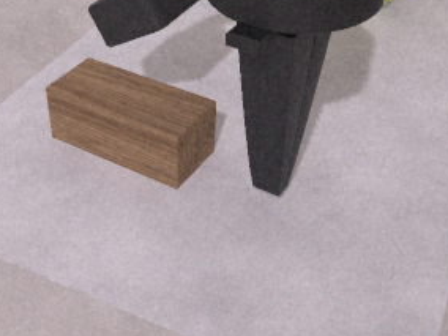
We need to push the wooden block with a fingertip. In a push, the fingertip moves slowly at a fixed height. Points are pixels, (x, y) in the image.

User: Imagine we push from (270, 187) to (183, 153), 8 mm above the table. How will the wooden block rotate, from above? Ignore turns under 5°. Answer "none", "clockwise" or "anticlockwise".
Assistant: none

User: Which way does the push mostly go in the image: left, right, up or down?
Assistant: left
